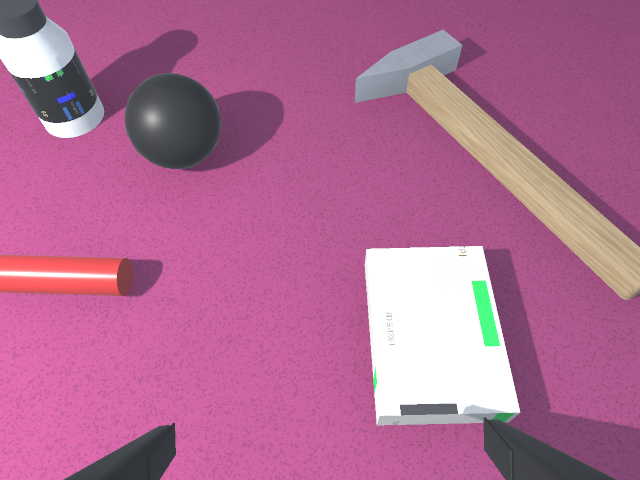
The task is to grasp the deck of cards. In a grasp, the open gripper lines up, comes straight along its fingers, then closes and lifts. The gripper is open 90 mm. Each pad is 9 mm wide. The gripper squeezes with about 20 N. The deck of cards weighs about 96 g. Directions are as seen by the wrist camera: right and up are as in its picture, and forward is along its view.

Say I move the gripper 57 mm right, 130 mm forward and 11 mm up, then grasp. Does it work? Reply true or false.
true

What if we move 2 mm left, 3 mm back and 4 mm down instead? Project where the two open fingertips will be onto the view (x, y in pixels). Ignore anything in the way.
[165, 456] and [479, 450]

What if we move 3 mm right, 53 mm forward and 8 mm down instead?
[220, 406] and [447, 402]

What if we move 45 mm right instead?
[330, 438] and [639, 433]

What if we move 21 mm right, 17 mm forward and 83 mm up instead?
[253, 164] and [529, 158]

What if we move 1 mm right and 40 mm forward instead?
[208, 396] and [451, 392]
